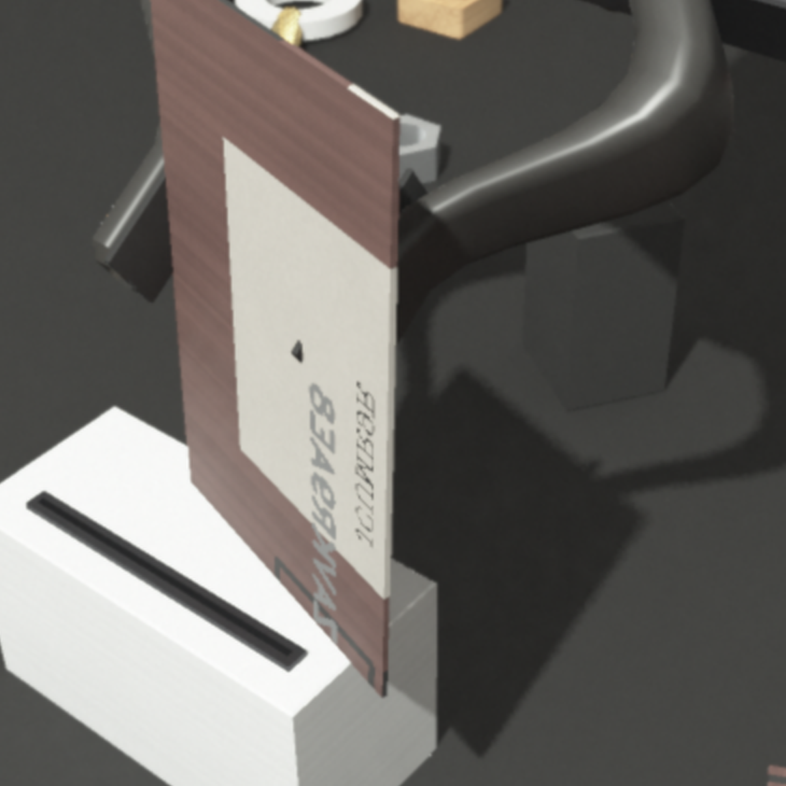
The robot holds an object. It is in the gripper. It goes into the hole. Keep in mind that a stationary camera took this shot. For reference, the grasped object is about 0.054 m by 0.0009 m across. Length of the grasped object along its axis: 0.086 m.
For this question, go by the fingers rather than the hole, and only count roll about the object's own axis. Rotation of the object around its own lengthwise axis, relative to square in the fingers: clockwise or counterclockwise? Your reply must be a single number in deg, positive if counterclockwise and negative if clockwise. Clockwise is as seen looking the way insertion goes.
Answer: -17
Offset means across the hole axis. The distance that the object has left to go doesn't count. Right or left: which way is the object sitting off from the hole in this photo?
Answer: right
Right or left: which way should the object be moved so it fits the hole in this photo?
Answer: left
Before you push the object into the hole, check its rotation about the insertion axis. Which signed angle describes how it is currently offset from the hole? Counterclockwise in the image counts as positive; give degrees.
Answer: -17°
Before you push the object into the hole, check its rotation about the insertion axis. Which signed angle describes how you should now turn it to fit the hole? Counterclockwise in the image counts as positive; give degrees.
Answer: +17°
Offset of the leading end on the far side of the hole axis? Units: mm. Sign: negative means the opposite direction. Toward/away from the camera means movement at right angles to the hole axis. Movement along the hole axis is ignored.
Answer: -11.7
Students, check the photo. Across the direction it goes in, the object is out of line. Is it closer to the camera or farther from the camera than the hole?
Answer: Closer
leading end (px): [281, 581]
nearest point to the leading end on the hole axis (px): [153, 543]
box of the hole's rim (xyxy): [41, 500, 288, 653]
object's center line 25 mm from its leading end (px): [276, 448]
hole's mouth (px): [157, 572]
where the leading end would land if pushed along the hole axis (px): [283, 611]
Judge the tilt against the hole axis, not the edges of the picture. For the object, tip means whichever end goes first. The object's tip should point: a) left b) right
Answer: b
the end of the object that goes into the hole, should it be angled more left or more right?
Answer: right
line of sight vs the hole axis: 46°
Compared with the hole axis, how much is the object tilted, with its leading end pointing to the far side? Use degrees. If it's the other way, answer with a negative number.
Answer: -1
